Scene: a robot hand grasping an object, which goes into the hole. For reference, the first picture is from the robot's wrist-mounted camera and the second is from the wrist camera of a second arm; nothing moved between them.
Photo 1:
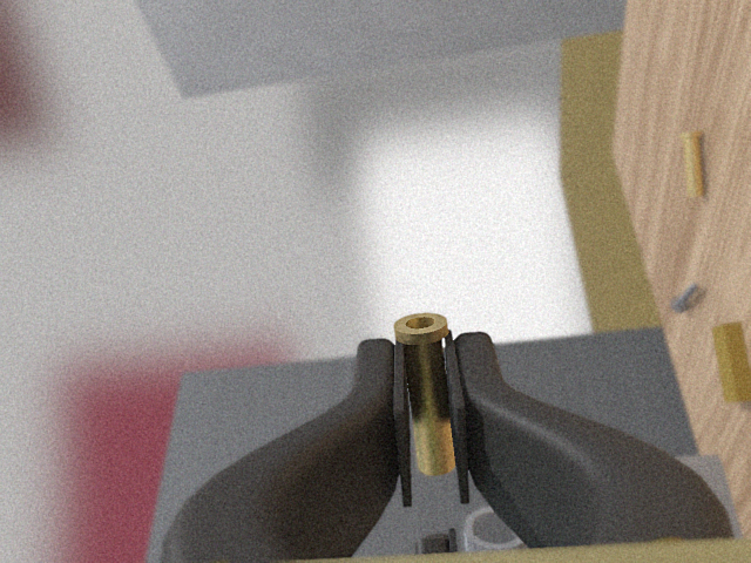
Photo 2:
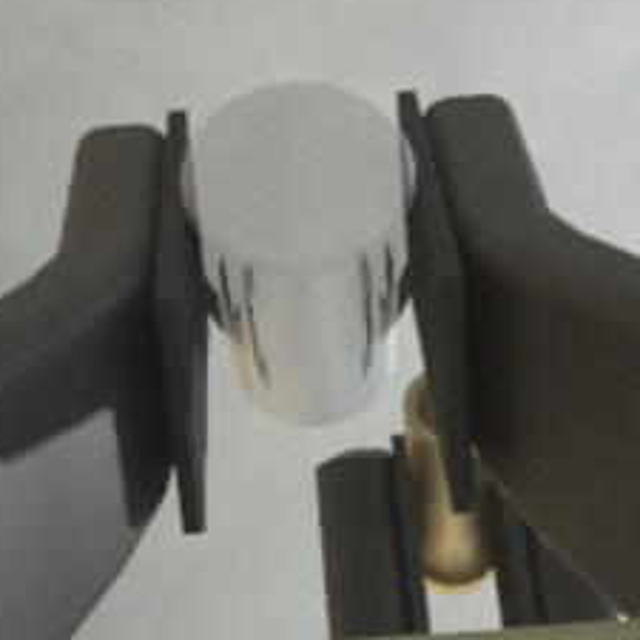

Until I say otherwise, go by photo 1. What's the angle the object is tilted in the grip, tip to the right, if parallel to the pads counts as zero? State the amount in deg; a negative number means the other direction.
+2
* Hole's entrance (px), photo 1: (496, 526)
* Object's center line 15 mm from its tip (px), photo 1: (428, 392)
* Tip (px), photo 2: (445, 405)
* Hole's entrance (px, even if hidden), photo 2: (313, 351)
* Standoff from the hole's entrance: 0.0133 m
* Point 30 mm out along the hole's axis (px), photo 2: (328, 517)

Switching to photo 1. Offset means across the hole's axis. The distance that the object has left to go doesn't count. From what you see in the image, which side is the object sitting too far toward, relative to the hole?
The left

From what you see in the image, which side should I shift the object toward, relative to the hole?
The right
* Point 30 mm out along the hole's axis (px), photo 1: (490, 383)
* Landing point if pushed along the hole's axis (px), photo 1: (441, 524)
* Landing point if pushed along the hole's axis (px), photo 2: (448, 323)
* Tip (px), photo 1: (436, 464)
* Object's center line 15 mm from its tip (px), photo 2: (449, 484)

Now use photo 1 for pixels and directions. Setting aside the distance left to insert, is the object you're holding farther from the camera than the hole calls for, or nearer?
Farther

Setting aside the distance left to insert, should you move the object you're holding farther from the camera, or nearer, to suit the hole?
Nearer
